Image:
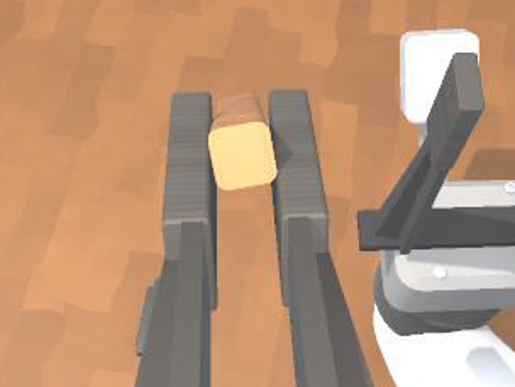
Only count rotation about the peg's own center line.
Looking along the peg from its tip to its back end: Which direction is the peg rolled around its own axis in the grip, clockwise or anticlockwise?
clockwise
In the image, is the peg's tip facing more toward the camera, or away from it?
away
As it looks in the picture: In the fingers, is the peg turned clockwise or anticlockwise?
anticlockwise
